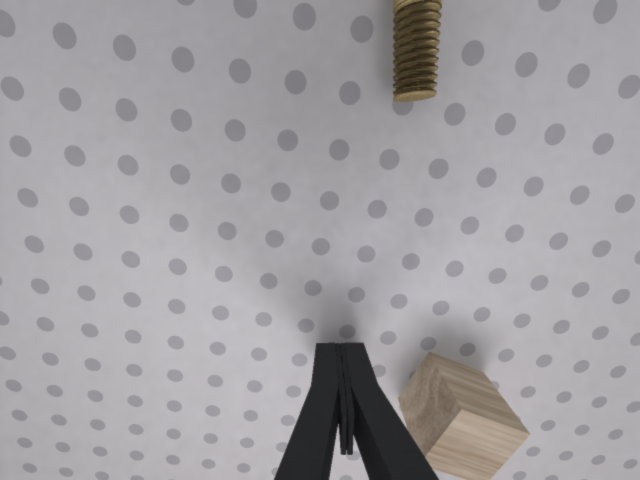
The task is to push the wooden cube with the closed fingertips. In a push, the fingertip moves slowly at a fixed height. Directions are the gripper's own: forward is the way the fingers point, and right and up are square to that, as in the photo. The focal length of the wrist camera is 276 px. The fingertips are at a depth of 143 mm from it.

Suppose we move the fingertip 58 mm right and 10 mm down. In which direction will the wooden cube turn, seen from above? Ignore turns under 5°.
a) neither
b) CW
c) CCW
b

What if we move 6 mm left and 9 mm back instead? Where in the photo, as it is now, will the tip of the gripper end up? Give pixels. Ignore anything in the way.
(328, 372)

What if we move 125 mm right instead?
(580, 357)

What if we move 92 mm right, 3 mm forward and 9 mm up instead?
(516, 339)
